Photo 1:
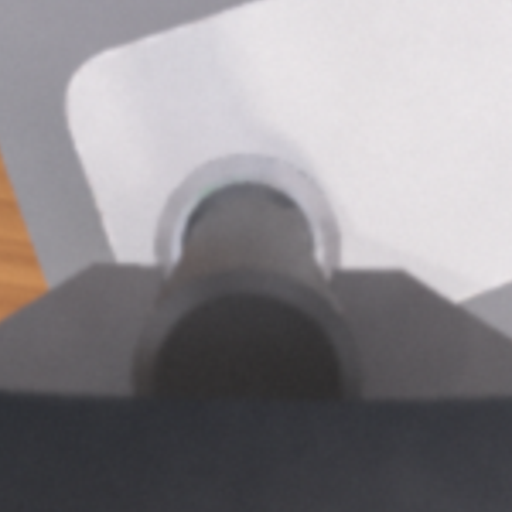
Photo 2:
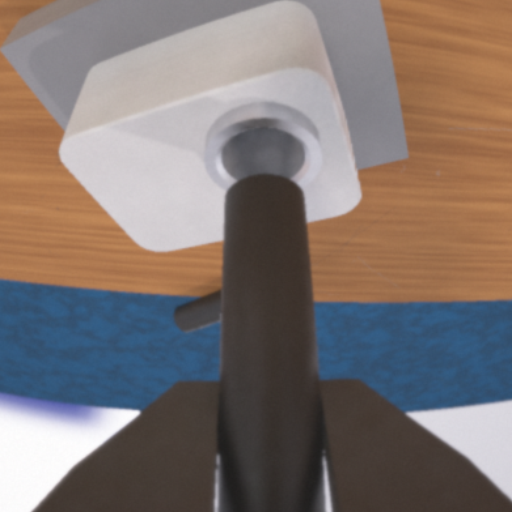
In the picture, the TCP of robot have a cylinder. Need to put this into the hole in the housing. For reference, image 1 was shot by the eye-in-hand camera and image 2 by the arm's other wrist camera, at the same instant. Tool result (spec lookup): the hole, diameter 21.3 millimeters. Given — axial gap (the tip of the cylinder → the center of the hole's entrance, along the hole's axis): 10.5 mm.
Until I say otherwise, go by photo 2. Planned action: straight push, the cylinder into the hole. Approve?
Yes. It's lined up and straight, so push it straight in.
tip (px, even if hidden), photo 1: [247, 258]
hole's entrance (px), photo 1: [247, 248]
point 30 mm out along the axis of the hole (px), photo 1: [248, 278]
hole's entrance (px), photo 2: [263, 162]
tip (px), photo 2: [264, 194]
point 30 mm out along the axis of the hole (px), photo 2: [266, 265]
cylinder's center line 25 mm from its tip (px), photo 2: [267, 289]
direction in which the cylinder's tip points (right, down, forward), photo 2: [0.00, -0.78, 0.62]
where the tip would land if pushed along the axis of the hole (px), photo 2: [263, 161]
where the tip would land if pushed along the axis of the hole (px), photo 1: [247, 249]
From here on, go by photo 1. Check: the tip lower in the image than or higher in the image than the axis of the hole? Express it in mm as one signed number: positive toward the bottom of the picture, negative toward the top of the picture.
0.1
